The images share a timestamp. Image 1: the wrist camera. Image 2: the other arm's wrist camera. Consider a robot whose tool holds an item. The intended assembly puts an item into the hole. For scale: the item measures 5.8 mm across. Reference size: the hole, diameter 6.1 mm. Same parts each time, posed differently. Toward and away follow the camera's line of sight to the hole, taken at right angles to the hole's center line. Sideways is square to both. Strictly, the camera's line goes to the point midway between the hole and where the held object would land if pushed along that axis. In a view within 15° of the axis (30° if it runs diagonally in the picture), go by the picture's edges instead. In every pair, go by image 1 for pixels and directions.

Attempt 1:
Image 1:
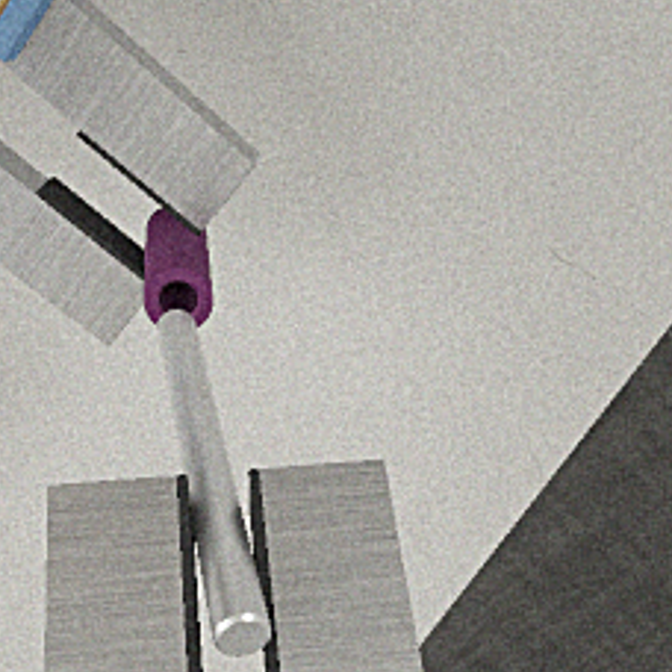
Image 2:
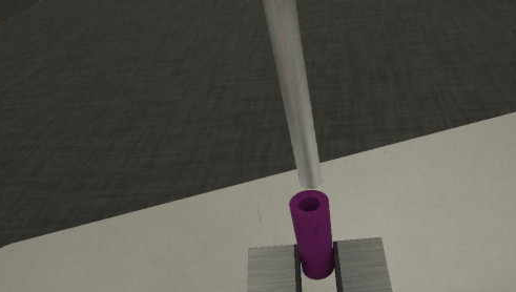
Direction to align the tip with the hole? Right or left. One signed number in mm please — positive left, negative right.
-0.5
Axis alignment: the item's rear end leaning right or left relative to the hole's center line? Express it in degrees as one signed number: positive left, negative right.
-5
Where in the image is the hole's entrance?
(178, 301)

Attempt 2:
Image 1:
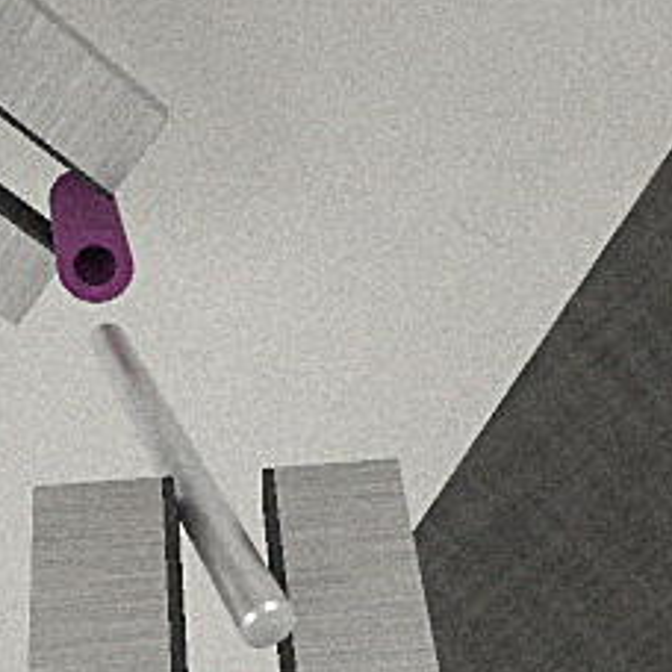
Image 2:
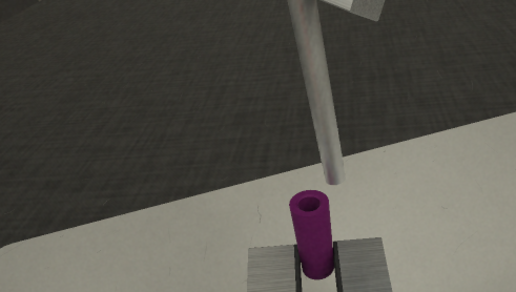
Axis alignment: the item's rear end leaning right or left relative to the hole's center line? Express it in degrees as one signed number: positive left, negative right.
-9
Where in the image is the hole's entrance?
(95, 267)

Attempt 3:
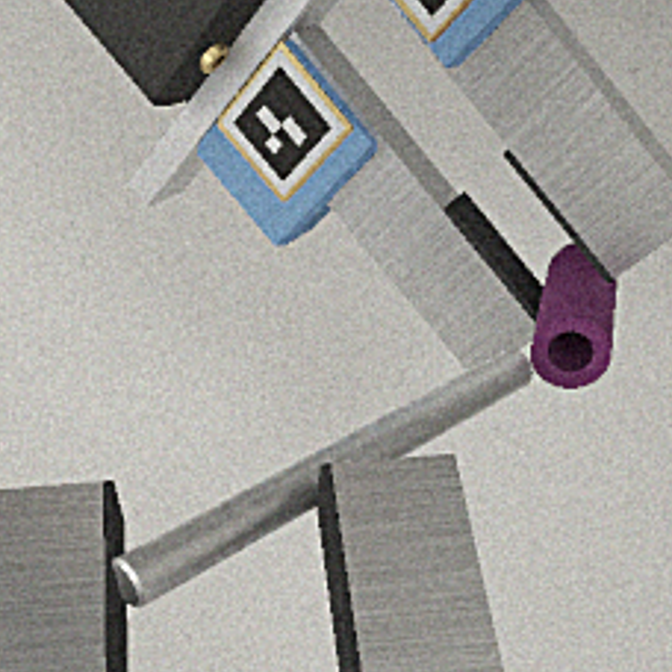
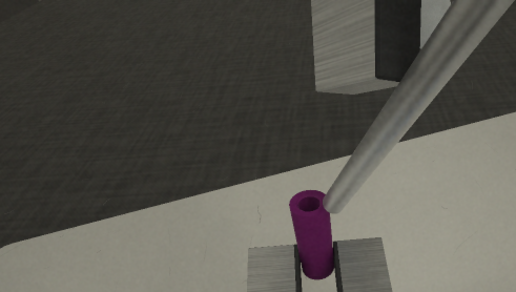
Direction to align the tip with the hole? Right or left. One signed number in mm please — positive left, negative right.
-6.7
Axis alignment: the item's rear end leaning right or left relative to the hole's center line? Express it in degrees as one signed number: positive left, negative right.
30
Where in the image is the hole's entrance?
(570, 354)

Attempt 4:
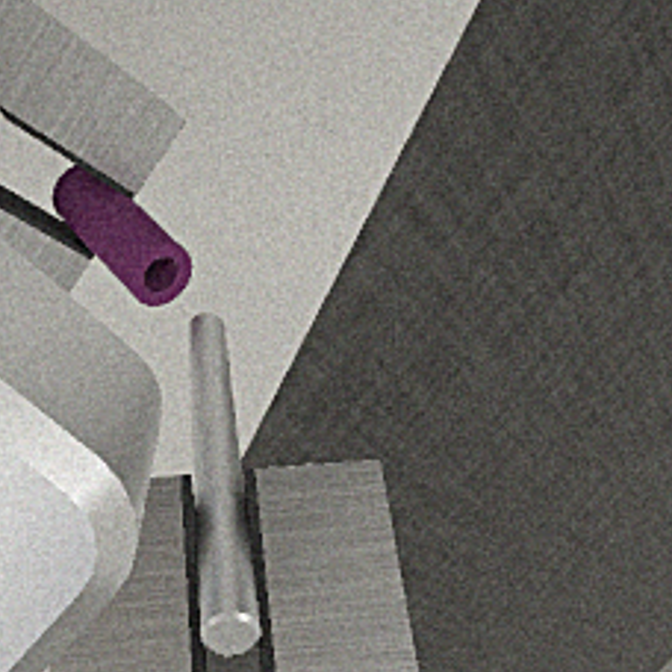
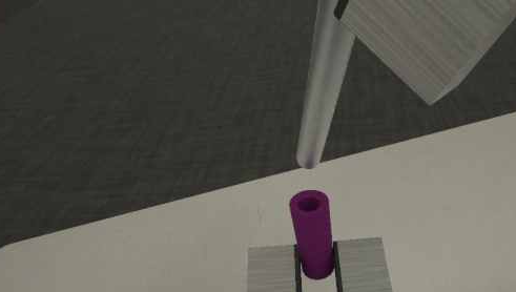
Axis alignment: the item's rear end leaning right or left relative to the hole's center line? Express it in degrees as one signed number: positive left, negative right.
16
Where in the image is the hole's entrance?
(162, 276)

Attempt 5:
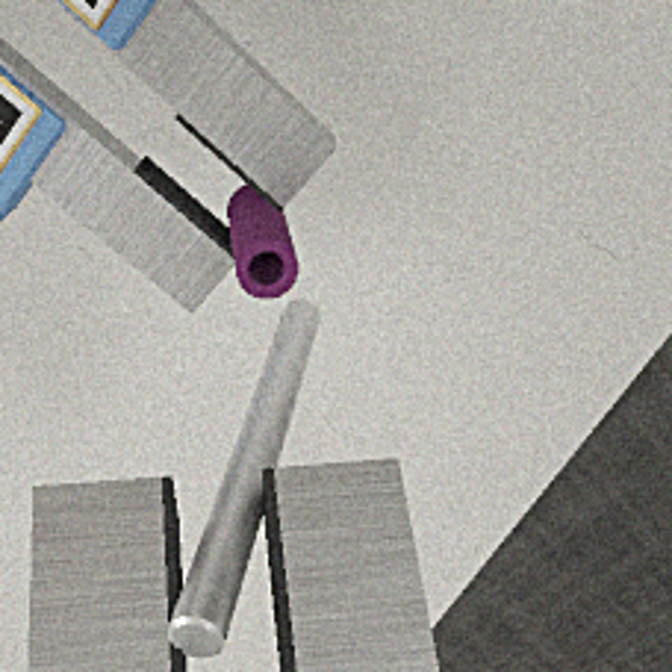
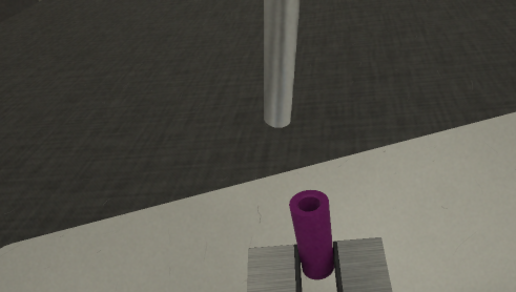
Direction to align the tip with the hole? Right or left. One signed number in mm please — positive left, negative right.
3.7
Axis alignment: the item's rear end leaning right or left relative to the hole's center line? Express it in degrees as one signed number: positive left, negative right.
16
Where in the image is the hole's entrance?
(267, 270)
